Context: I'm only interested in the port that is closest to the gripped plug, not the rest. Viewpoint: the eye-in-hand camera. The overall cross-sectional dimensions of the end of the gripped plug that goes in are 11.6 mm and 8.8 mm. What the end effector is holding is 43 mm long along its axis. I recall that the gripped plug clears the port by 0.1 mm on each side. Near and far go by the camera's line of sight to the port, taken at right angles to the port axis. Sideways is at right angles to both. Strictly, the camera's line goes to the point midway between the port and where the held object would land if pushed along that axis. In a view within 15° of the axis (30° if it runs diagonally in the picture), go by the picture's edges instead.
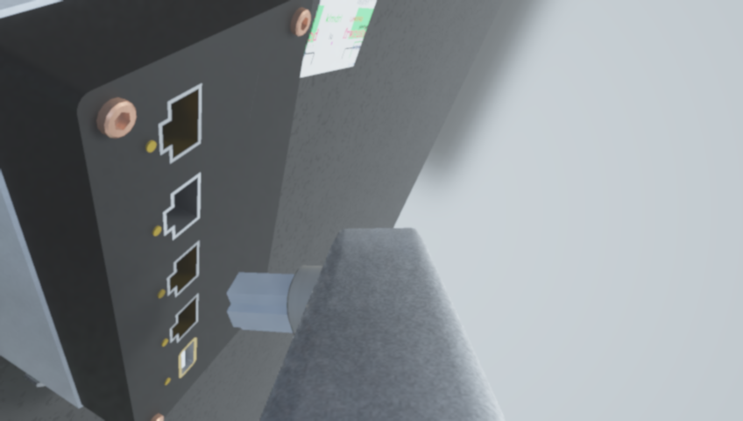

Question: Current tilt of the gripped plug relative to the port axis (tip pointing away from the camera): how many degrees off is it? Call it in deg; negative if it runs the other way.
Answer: 14.3
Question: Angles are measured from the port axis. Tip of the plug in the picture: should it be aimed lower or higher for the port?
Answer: higher
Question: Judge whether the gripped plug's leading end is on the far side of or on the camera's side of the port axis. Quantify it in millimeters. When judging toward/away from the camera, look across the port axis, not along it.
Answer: 0 mm
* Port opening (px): [186, 269]
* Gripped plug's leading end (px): [239, 301]
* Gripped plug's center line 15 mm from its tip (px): [300, 304]
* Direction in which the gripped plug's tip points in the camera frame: [-0.97, 0.00, 0.24]
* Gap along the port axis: 15 mm
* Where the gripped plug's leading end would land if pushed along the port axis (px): [186, 269]
